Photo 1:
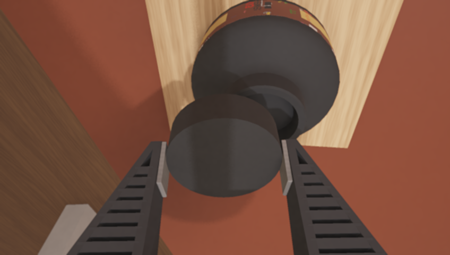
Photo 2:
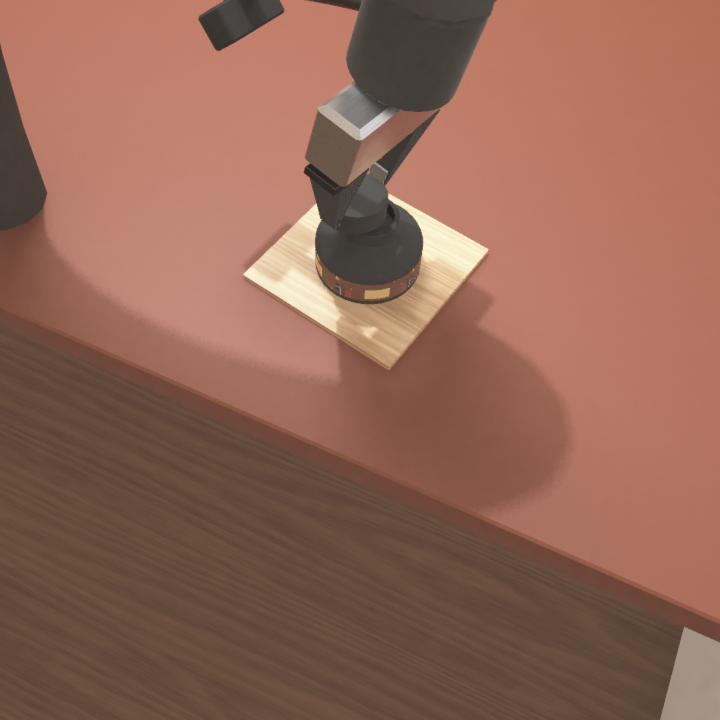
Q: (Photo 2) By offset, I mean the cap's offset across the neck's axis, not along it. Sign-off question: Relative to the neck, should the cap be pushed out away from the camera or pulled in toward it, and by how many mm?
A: Out away from the camera, 12 mm
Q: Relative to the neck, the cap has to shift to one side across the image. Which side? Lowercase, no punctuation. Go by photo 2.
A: right
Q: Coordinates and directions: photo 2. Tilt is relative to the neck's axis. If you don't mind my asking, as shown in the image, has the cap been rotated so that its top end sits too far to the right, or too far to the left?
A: Its top end sits 3° too far to the right.
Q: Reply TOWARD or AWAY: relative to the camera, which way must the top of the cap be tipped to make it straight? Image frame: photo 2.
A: TOWARD
